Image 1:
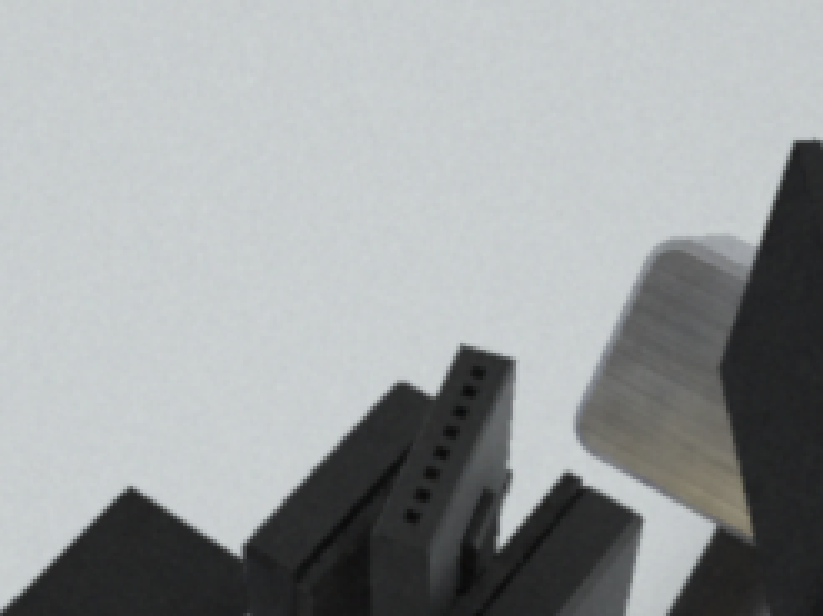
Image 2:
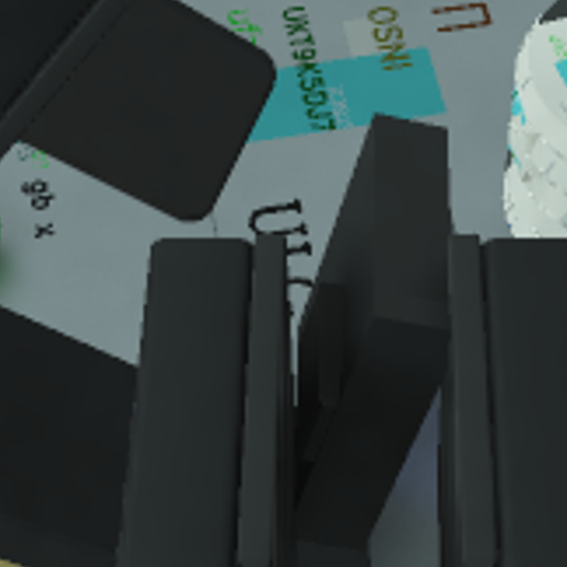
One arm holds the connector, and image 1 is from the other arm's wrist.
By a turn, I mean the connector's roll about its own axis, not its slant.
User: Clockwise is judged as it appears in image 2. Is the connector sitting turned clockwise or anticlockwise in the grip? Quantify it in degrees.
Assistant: Clockwise, 15 deg

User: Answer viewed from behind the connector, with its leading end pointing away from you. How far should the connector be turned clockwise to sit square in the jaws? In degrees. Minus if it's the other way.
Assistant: -15

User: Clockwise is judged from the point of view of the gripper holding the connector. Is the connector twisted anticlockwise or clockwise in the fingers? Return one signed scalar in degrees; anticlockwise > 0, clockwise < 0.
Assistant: -15
